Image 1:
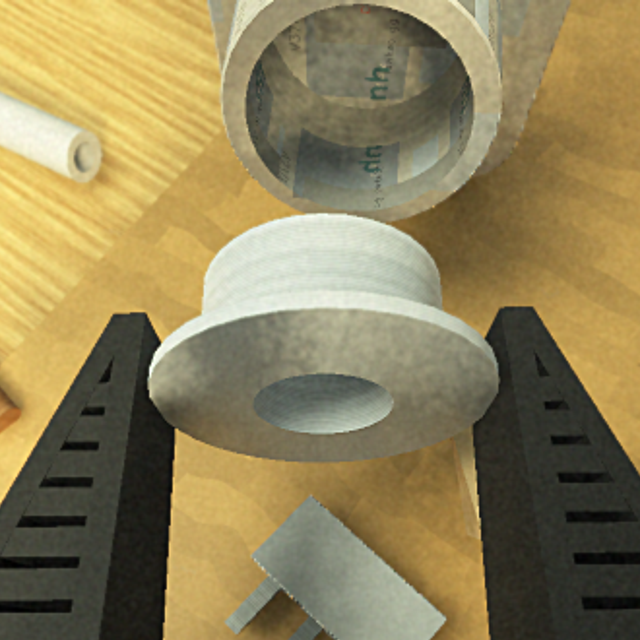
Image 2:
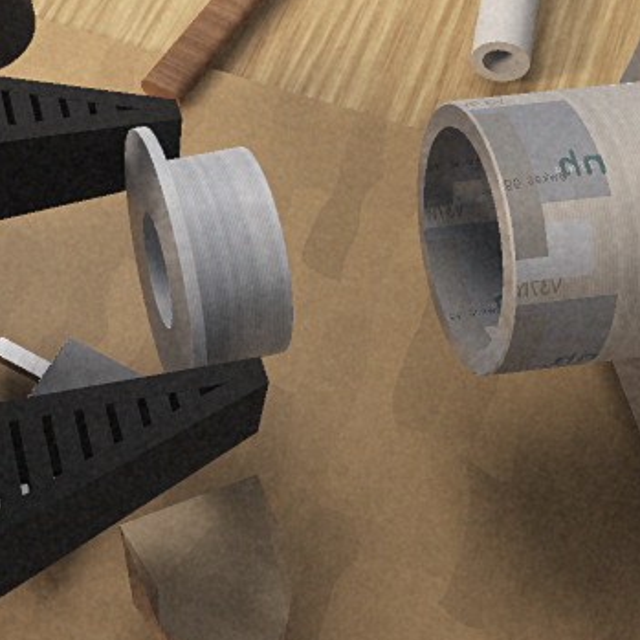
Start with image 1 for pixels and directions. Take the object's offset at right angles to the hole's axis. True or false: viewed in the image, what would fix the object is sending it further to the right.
True
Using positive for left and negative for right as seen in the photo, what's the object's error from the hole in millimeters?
+2.7 mm
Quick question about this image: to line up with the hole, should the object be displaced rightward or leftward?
It should be displaced rightward.
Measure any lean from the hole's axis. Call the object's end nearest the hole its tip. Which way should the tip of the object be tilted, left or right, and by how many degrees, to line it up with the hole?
Right, 6 degrees
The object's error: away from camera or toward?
Away from the camera.
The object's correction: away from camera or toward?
Toward the camera.
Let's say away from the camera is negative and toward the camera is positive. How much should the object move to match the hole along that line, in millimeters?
+1.2 mm
